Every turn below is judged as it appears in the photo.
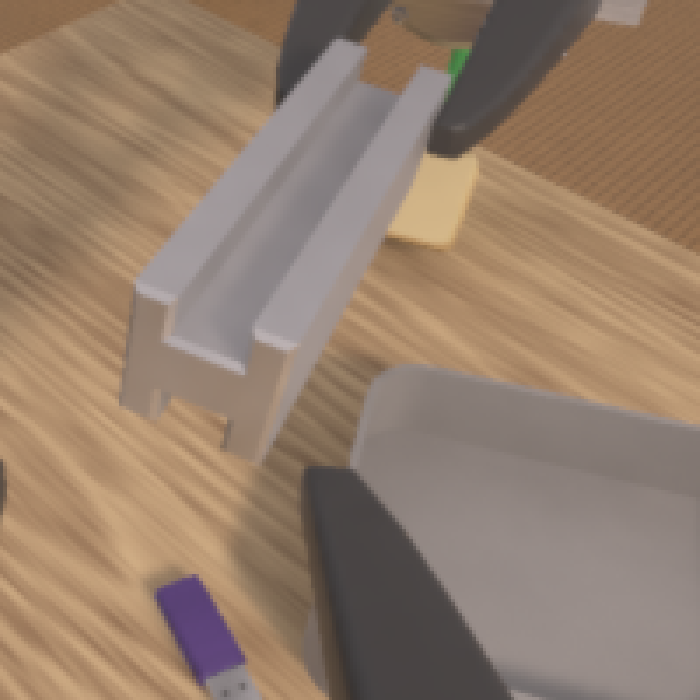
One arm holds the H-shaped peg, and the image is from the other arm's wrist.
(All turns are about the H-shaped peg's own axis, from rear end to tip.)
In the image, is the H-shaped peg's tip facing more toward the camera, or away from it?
Toward
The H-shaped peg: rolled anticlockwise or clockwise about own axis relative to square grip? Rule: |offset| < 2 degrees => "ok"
Clockwise
